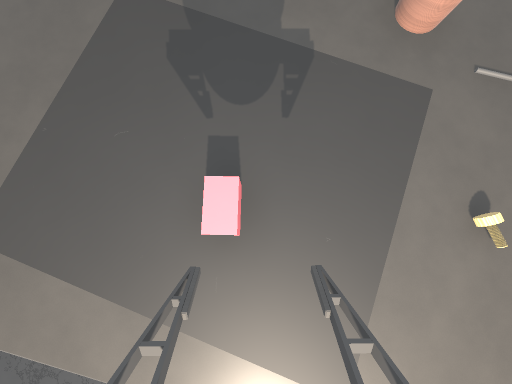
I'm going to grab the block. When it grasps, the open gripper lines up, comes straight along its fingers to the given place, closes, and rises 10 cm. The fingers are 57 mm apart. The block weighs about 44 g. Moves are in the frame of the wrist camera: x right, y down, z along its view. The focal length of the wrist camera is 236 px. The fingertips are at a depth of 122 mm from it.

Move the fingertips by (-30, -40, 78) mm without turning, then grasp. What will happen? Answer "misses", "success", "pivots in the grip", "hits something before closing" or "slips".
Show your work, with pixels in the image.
Open fingertips: (187, 192) and (254, 191)
Their height above the table: 27 mm
Way in: clear.
The fingers overlap it by 13 mm from their tips.
Width at the pads: 27 mm
Once gripped, the pads press on it head-on.
Weight: about 44 g
Center of mass: (223, 207)
The pads can hold that.
Answer: success

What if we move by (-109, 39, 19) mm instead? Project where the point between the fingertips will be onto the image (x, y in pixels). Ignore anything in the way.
(73, 323)

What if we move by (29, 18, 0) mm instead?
(312, 303)

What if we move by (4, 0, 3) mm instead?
(264, 267)

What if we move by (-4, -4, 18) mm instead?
(249, 251)
